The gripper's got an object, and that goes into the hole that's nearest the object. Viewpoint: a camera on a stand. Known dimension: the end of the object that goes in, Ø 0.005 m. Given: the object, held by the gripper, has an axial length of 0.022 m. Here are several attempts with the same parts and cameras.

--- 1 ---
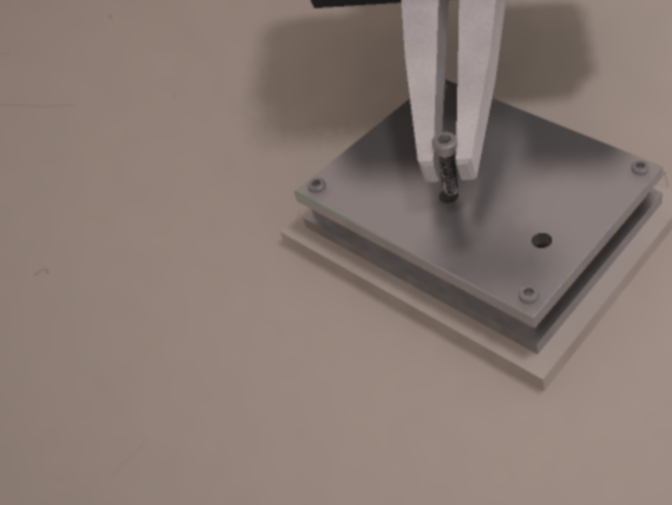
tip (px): [451, 189]
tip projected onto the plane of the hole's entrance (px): [452, 198]

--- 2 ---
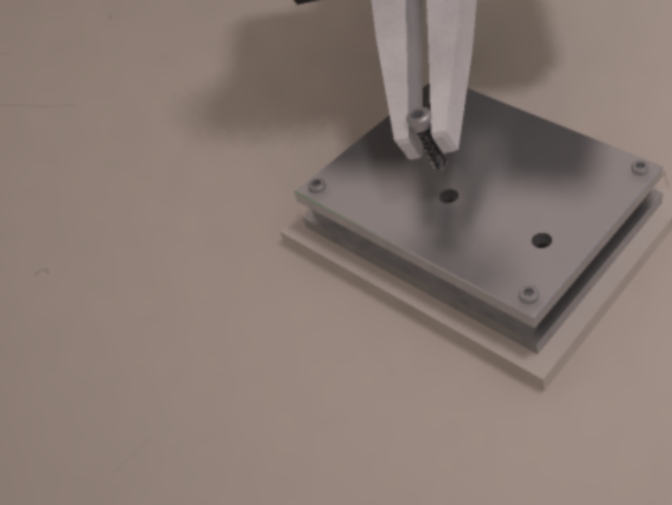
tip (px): [439, 165]
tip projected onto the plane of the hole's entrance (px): [444, 187]

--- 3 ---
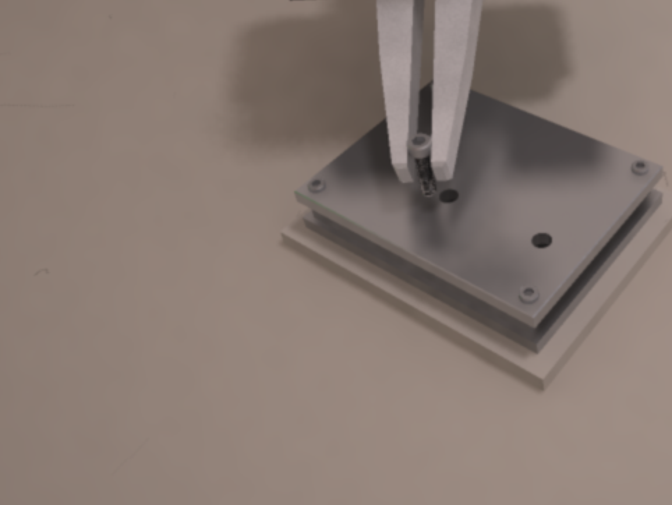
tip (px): [429, 191]
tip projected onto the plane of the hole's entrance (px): [430, 198]

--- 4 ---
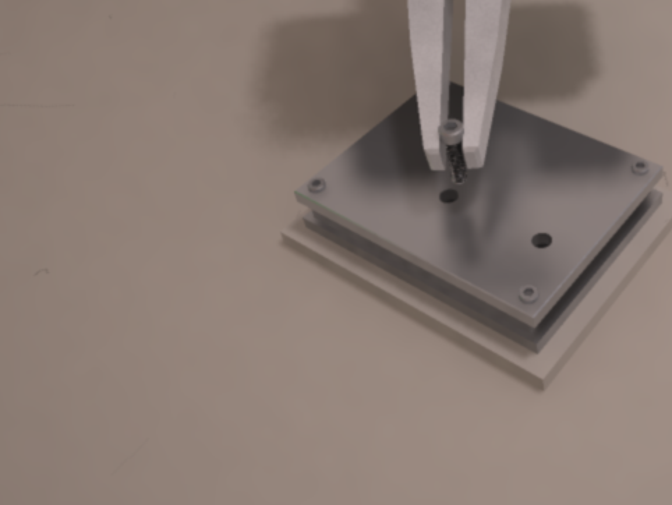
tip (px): [459, 178]
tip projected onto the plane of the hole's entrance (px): [463, 200]

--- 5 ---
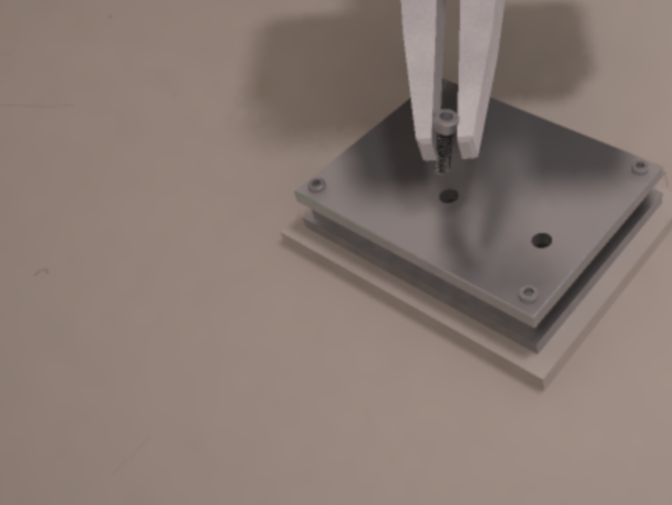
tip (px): [441, 169]
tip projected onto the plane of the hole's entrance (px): [447, 201]

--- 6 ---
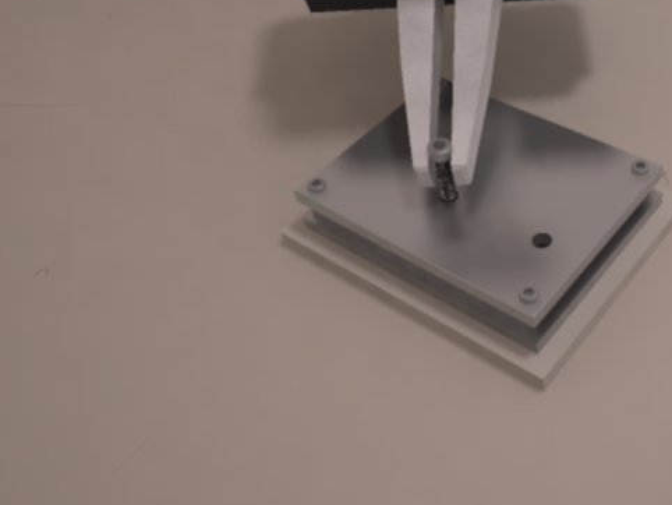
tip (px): [448, 195]
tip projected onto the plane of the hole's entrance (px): [448, 196]

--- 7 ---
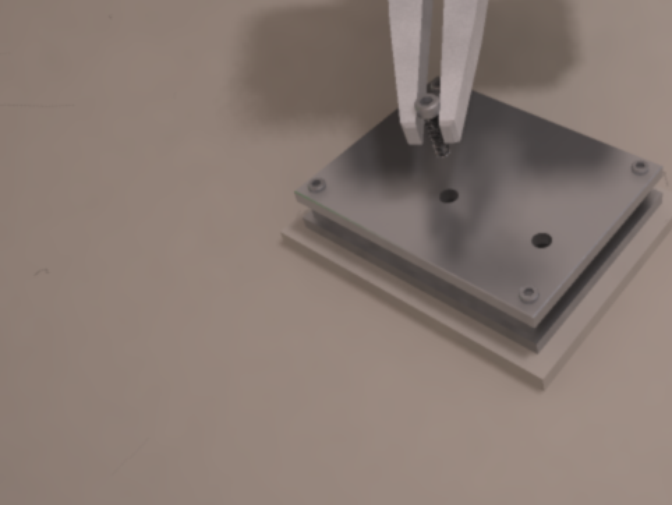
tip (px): [442, 152]
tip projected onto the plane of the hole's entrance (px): [449, 186]

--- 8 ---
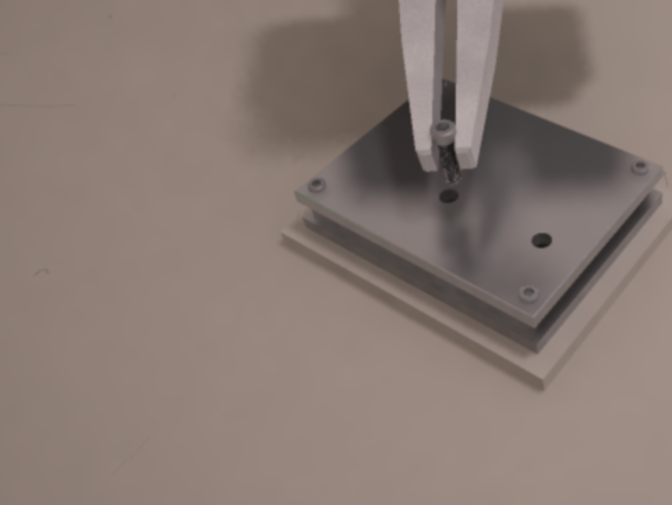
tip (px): [453, 179]
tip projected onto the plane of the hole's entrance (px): [457, 206]
